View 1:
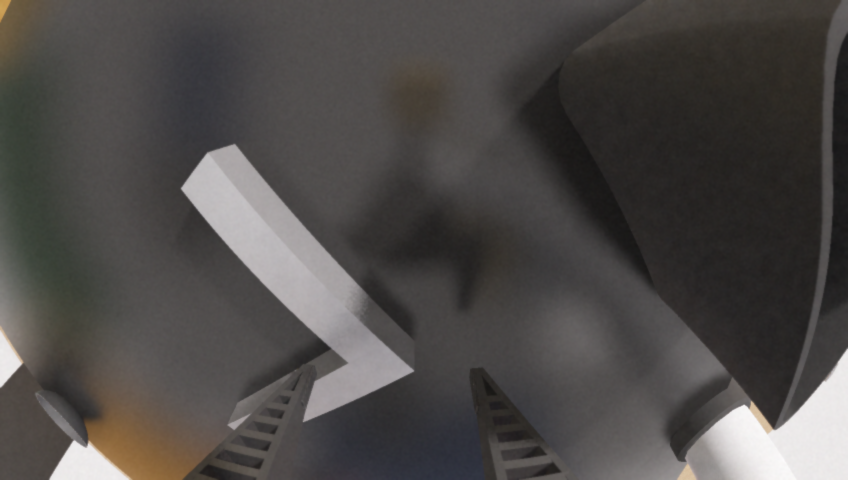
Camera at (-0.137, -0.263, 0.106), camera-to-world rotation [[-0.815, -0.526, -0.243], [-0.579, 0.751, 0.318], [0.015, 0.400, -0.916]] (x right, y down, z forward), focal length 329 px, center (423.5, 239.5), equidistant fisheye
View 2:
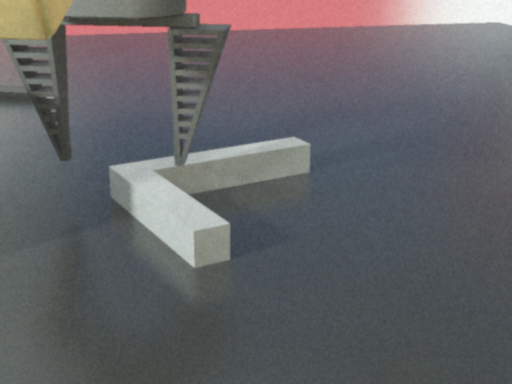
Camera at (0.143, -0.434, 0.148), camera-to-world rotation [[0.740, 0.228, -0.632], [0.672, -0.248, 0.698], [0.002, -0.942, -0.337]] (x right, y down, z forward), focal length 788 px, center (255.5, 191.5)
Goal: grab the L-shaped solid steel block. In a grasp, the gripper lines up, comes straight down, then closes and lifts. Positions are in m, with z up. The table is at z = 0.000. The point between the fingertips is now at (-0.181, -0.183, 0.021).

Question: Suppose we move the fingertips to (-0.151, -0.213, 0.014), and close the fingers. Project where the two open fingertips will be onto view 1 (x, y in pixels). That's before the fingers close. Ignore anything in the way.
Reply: (280, 264) and (454, 266)

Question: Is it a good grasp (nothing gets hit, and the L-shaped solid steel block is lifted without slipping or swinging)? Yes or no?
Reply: No

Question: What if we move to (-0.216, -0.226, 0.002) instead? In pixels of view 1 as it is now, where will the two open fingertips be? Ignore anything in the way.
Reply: (454, 311) and (587, 305)

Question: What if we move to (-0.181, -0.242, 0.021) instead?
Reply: (399, 258) and (583, 256)

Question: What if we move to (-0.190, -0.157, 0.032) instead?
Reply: (307, 428) and (448, 435)

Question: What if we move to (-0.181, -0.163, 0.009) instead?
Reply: (304, 374) and (435, 379)
